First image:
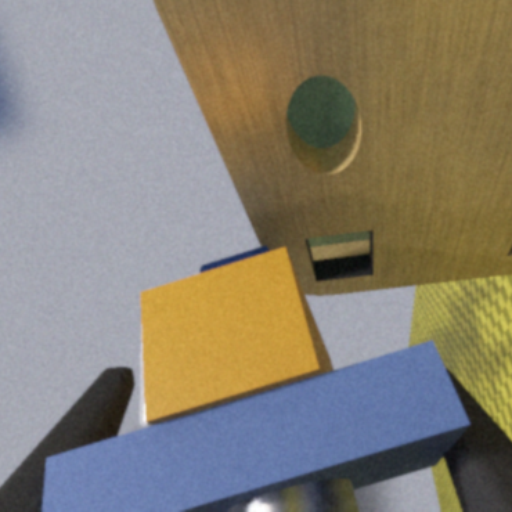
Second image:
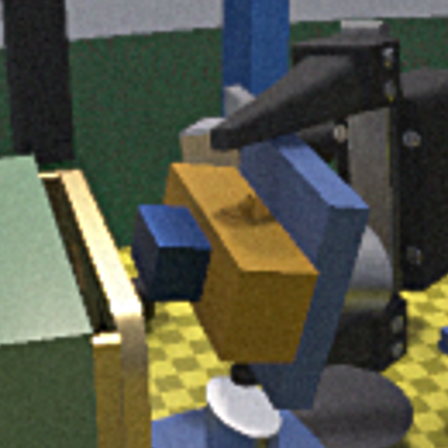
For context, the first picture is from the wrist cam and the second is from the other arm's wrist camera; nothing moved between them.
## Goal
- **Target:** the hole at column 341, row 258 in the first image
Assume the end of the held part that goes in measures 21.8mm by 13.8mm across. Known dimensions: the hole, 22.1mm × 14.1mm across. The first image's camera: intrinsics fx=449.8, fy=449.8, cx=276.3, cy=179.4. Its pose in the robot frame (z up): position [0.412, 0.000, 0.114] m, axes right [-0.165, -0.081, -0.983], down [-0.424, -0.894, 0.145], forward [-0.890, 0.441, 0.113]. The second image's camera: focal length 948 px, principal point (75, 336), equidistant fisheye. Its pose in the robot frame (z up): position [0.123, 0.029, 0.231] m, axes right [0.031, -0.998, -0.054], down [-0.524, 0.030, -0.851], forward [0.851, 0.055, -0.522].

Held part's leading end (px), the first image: (247, 277)
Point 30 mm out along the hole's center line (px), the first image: (363, 404)
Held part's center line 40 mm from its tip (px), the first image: (293, 502)
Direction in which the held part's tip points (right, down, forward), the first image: [-0.22, -0.75, 0.62]
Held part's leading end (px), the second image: (143, 251)
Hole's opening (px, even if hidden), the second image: (131, 343)
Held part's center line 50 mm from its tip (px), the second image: (337, 261)
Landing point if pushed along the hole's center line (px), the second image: (123, 253)
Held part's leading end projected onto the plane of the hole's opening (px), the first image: (247, 256)

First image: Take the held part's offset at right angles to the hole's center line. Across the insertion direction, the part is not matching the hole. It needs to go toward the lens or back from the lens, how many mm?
Back from the lens, 4 mm.

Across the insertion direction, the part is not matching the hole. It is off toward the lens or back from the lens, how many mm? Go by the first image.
Toward the lens, 4 mm.

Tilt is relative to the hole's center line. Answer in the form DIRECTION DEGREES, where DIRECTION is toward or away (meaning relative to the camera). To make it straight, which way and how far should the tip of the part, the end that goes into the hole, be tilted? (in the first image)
toward 2

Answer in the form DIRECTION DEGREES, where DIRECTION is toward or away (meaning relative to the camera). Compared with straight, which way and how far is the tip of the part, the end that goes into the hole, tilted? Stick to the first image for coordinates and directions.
away 2

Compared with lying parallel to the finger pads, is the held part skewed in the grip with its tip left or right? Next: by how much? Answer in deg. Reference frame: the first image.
Left, 13 degrees

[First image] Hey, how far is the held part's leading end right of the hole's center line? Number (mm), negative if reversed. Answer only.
-21

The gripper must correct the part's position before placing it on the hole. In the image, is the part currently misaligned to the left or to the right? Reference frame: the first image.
To the left

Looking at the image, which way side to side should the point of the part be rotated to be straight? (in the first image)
Right

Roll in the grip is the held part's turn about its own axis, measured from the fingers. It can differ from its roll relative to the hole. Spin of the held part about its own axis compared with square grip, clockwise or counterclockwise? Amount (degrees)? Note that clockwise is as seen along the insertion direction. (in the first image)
Counterclockwise, 12 degrees

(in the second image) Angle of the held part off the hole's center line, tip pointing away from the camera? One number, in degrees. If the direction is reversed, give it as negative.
-6

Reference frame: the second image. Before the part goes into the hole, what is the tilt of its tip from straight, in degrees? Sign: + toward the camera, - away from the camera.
+6°

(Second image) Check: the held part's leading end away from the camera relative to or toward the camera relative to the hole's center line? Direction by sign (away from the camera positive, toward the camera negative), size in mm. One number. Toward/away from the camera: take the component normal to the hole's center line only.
-5

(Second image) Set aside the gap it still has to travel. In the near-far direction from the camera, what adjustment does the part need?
Move it farther from the camera.
